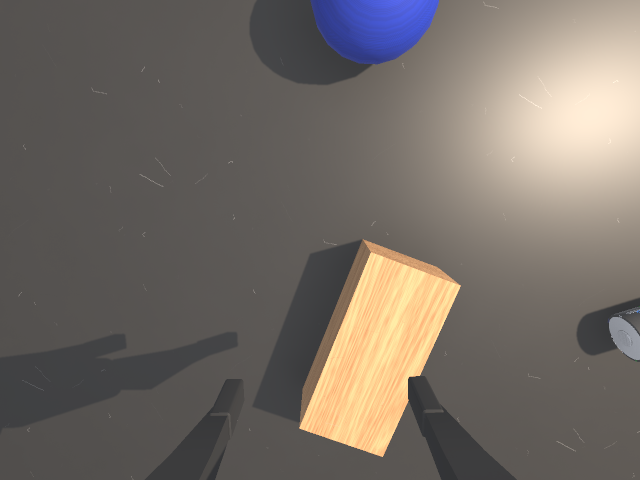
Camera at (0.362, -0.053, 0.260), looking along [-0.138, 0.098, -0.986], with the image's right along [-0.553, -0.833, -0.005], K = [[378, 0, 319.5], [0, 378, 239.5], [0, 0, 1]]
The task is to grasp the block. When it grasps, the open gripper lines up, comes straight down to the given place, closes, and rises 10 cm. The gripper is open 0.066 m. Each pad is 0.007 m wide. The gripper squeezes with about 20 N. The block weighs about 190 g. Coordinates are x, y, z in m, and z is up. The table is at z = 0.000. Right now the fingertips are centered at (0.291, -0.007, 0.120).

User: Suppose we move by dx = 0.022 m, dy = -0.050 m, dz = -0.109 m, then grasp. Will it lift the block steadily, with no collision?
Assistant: No
